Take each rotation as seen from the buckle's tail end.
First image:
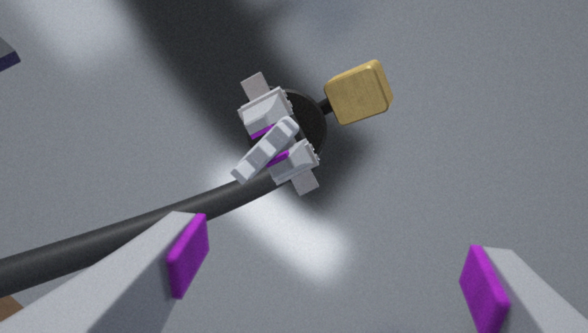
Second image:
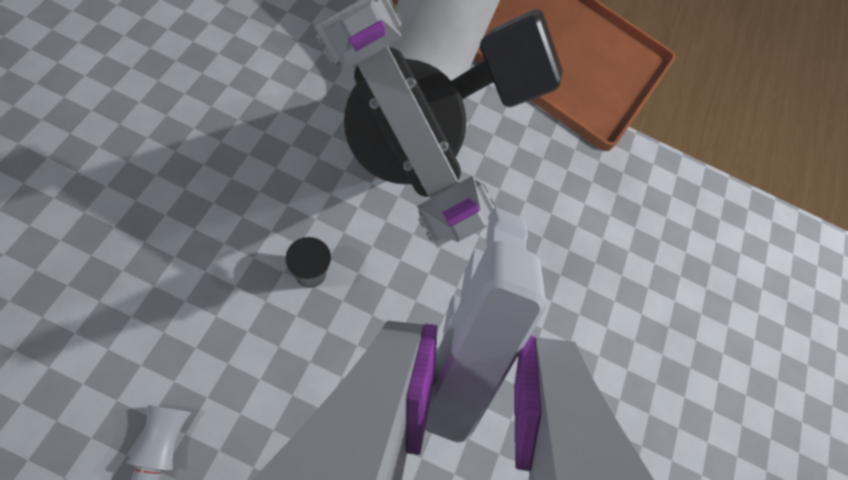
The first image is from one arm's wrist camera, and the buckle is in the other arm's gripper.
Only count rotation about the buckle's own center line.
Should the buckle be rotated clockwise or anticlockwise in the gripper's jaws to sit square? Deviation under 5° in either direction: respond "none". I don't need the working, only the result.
anticlockwise
